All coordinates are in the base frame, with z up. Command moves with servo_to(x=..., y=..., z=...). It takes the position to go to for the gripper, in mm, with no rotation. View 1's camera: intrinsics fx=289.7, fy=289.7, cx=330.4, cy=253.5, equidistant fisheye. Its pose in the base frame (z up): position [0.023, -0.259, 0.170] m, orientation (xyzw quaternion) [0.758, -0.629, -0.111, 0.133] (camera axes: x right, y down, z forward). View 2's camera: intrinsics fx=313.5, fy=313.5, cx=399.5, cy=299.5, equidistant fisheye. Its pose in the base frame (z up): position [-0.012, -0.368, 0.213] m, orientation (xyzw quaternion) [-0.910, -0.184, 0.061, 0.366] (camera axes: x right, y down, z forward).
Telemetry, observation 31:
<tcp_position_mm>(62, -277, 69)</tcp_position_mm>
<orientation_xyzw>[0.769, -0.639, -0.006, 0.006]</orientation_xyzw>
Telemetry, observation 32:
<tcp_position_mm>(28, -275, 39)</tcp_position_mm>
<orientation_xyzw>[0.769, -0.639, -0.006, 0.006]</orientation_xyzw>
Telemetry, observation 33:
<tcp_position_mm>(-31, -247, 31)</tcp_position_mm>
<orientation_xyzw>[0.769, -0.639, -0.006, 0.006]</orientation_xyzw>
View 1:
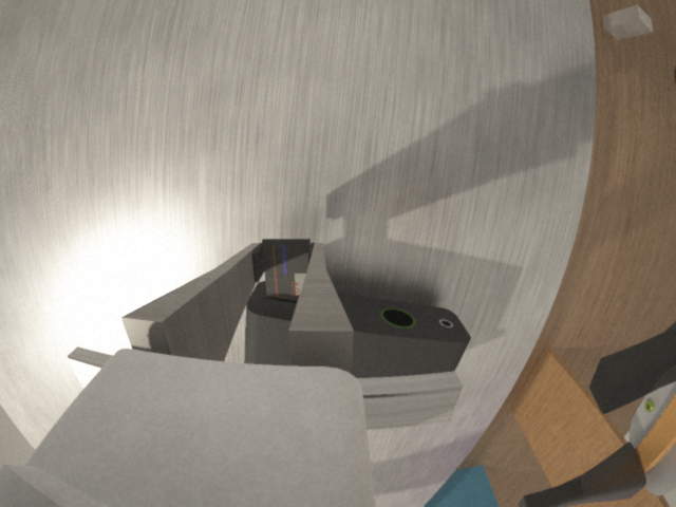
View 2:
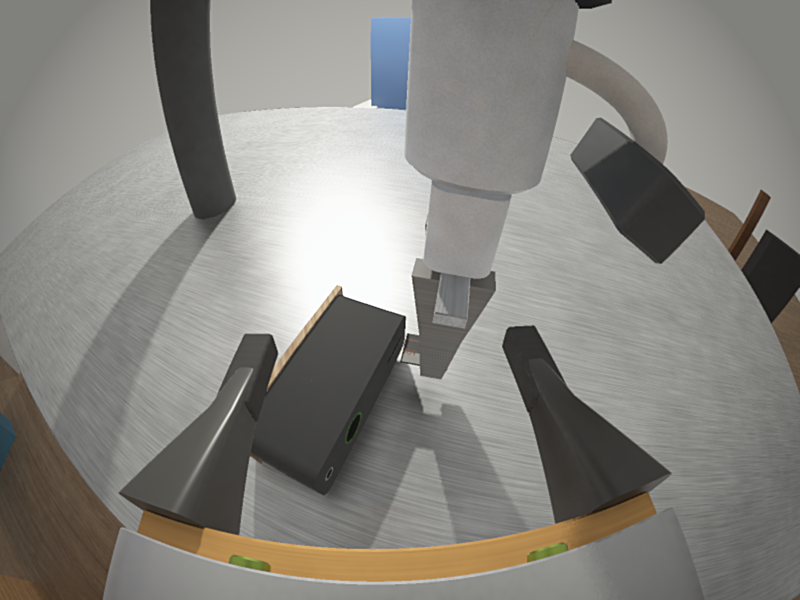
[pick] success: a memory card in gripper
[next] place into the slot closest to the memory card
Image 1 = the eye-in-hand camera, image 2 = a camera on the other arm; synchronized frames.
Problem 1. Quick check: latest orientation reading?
[0.769, -0.639, -0.006, 0.006]

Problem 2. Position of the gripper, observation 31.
(62, -277, 69)

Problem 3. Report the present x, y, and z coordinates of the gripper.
(-31, -247, 31)
